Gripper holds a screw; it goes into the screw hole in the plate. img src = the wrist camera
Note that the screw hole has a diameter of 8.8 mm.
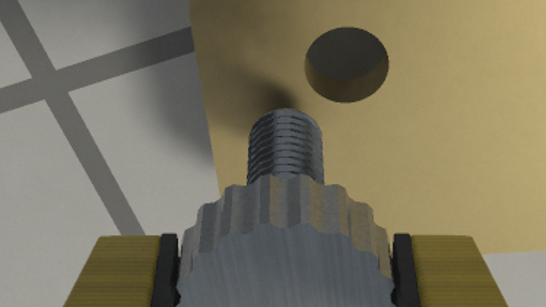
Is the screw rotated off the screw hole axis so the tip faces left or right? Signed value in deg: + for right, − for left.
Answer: -1.0

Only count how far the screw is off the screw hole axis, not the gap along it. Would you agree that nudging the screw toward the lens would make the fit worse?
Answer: No

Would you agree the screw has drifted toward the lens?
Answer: No
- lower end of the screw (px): (285, 139)
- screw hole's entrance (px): (346, 65)
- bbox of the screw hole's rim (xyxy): [304, 26, 388, 102]
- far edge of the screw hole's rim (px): (346, 103)
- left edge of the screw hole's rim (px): (304, 66)
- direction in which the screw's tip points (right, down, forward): [0.00, -0.62, 0.78]
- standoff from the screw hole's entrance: 3.1 mm
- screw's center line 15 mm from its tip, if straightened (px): (282, 223)
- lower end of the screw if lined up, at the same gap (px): (347, 80)
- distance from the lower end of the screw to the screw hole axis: 9.4 mm
